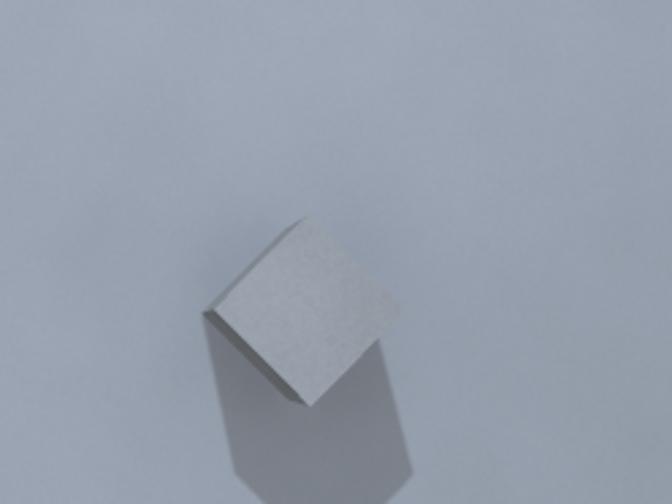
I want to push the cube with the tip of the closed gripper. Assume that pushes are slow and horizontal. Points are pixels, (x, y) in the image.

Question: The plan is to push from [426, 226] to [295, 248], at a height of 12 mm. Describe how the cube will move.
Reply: It slides, and turns counterclockwise by about 20° (seen from above).
